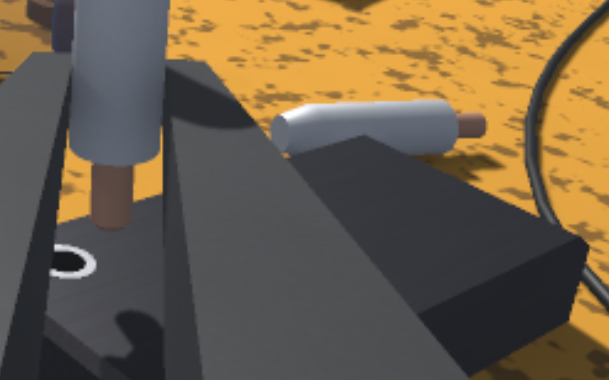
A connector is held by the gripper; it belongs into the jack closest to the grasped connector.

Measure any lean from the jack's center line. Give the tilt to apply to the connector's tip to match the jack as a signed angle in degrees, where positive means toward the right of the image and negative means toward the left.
-5°
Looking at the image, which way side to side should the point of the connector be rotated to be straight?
Left
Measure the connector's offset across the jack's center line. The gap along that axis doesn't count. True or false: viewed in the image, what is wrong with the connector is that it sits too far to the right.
True
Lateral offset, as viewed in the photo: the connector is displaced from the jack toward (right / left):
Right
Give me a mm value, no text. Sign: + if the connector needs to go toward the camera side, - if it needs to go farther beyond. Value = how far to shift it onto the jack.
-3.8
